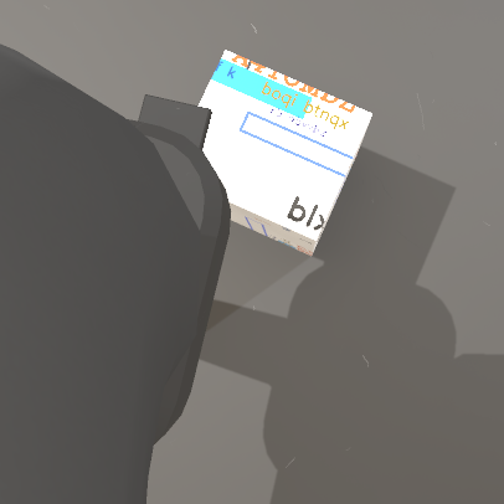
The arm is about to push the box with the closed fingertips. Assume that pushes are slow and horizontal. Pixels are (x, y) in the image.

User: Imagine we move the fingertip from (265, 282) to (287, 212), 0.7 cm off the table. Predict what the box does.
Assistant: It slides, and turns counterclockwise by about 15° (seen from above).
